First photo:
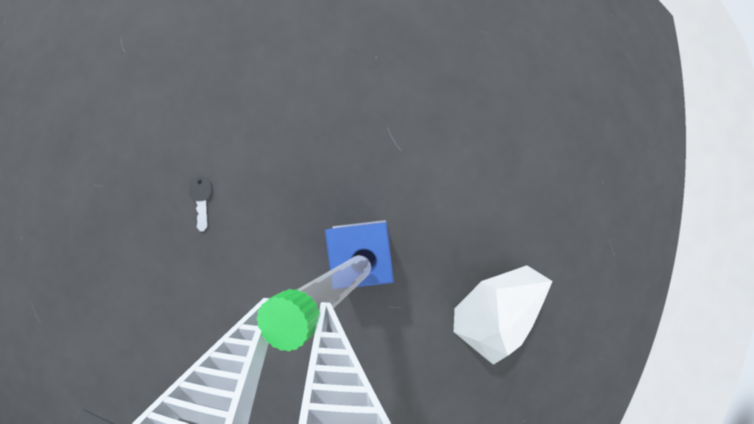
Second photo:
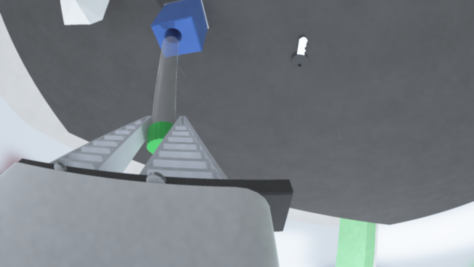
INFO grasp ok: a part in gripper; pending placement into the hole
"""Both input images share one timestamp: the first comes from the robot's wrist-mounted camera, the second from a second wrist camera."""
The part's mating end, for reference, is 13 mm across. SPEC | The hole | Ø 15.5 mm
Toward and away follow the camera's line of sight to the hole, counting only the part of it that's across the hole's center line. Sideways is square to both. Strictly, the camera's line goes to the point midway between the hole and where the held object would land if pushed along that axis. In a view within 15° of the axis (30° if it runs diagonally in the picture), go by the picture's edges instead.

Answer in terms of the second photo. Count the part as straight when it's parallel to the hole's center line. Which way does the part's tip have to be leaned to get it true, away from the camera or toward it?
Toward

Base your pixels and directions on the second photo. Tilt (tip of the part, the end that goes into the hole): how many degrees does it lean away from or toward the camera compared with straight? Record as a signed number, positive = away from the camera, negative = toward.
7°

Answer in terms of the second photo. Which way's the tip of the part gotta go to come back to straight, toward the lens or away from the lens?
Toward

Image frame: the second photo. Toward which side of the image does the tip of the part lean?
Left

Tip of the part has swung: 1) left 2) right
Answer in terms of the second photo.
1

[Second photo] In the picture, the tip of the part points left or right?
left

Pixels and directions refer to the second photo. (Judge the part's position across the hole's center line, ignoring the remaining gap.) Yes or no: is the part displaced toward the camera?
Yes

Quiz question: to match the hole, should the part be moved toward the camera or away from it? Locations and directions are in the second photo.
Away from it

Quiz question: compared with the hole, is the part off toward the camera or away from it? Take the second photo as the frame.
Toward it

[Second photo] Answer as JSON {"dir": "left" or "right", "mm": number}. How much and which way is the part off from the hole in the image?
{"dir": "right", "mm": 1.0}
